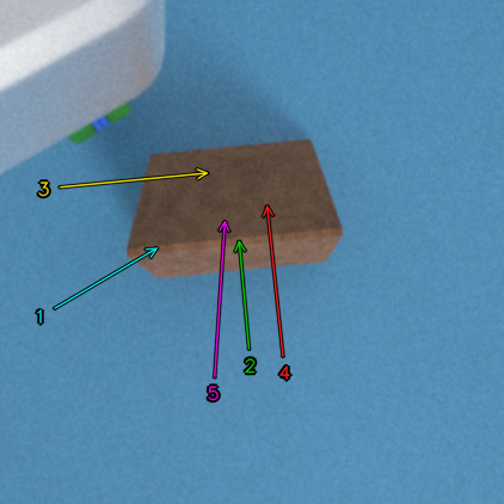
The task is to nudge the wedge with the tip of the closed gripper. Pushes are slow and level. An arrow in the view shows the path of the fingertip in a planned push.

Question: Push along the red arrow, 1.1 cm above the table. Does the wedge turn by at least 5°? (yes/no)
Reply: yes
